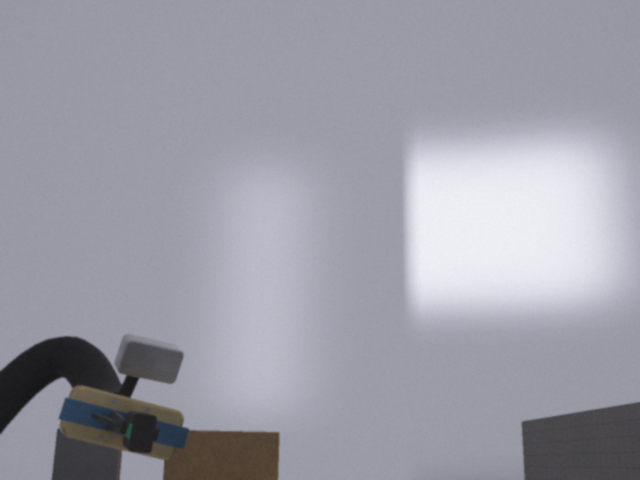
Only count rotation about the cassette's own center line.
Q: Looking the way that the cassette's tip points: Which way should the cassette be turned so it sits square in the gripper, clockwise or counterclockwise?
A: counterclockwise
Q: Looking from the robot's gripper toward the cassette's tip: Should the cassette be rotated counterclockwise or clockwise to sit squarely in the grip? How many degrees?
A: 7° counterclockwise
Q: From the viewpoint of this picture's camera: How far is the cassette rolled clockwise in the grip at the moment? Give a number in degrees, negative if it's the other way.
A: -7
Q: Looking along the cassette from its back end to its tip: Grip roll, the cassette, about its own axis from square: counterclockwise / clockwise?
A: clockwise
